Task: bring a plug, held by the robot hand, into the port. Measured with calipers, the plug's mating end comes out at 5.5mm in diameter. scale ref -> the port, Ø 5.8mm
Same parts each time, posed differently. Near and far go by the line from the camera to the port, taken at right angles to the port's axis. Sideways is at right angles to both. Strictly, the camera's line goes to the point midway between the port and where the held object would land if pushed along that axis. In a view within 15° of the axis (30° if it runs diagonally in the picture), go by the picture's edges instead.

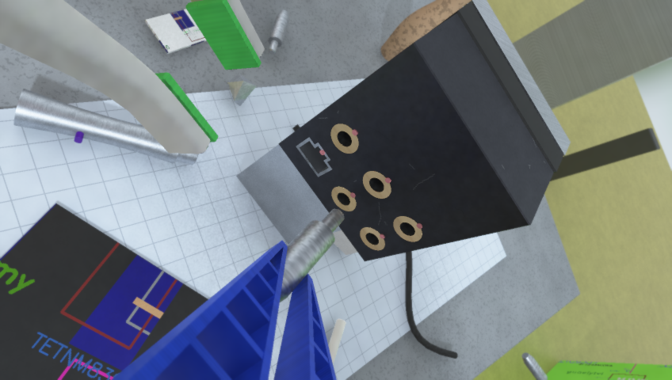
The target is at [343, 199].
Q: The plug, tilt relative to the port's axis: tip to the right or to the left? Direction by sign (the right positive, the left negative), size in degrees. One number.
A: -2
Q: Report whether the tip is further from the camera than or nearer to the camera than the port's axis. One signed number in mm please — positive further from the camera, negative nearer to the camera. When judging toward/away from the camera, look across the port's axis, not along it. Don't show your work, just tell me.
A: -3
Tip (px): [339, 213]

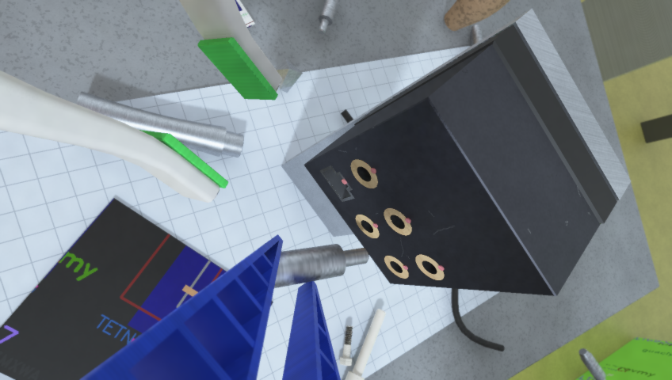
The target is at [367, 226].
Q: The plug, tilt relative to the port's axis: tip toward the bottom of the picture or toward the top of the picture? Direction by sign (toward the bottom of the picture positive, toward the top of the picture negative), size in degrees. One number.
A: 30
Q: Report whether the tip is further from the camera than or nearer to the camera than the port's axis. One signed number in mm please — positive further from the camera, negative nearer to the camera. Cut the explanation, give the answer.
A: -2
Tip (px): [365, 255]

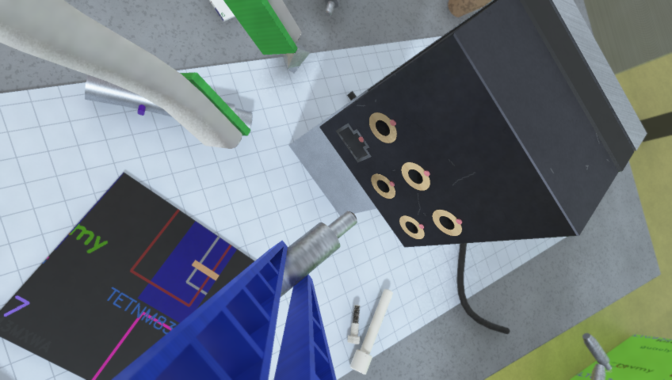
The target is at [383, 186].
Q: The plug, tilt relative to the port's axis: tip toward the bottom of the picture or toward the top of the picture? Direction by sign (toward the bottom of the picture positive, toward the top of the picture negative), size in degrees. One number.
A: 4
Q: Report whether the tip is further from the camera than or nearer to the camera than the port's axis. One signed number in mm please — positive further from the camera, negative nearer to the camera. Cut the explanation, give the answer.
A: -2
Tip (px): [353, 216]
